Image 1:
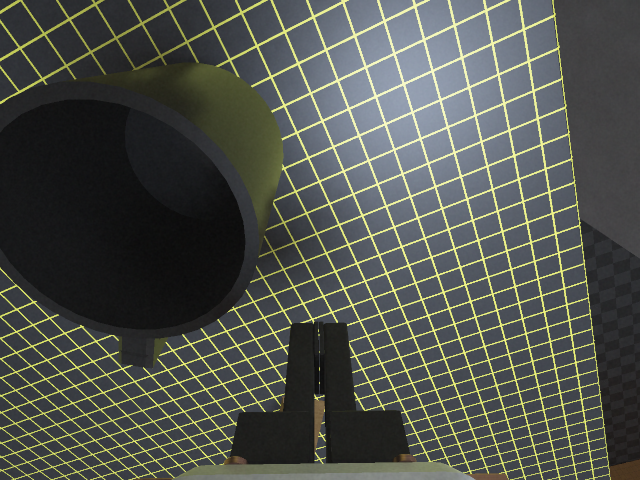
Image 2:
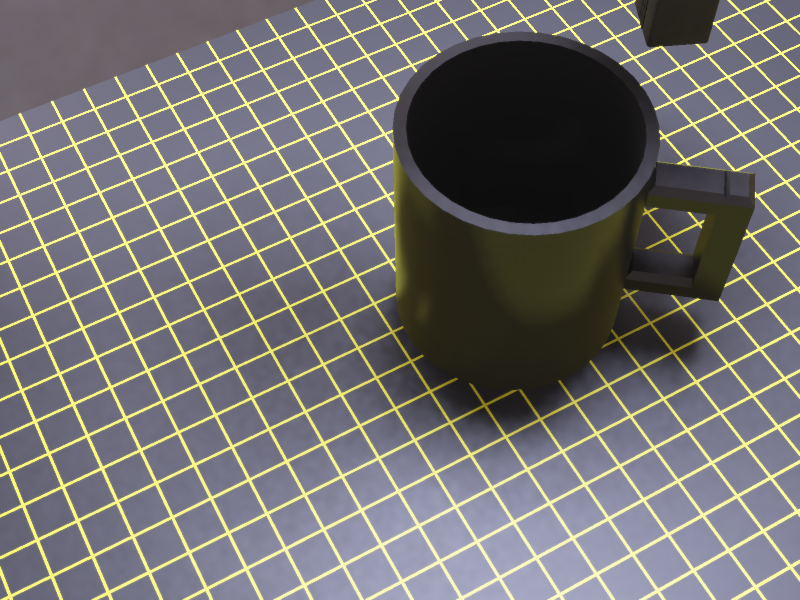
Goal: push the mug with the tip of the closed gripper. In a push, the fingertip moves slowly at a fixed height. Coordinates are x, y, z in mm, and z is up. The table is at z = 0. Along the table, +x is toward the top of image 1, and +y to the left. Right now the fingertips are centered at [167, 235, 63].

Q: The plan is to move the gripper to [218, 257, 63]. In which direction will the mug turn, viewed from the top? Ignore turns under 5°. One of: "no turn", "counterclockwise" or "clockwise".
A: counterclockwise

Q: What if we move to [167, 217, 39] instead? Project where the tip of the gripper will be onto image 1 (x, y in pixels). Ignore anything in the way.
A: [360, 300]

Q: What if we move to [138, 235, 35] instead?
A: [318, 345]

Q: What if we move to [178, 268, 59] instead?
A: [222, 311]

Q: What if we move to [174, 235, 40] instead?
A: [318, 286]

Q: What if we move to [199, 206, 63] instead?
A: [409, 262]

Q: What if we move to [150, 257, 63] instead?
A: [259, 375]

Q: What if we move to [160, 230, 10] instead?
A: [327, 275]

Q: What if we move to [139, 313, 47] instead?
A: [134, 363]
